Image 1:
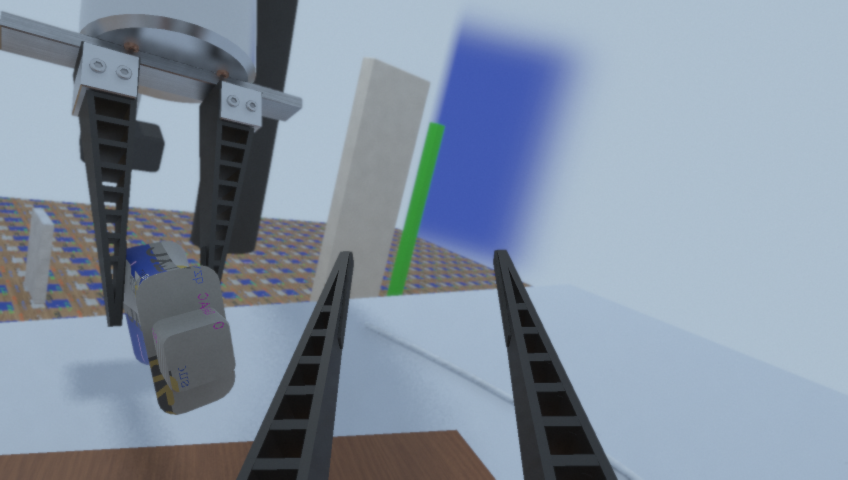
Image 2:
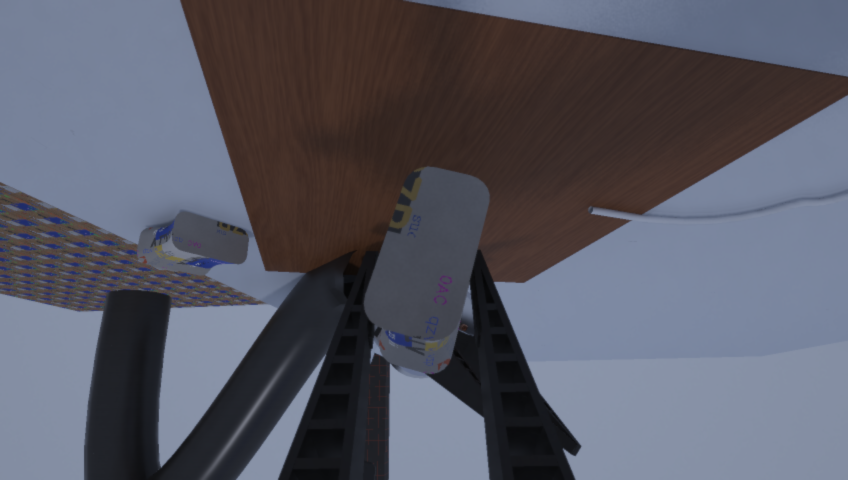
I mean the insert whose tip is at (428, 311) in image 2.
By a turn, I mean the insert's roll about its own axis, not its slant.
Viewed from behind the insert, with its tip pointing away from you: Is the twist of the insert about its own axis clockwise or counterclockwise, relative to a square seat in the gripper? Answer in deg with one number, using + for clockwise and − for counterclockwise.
16.1
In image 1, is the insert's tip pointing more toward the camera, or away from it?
toward
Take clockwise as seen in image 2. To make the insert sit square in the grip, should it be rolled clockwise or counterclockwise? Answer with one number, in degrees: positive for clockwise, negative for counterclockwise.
-16.1
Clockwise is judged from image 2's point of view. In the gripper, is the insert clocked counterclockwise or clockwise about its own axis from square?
clockwise
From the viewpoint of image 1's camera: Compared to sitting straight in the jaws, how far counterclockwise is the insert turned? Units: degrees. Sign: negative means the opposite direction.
16.1
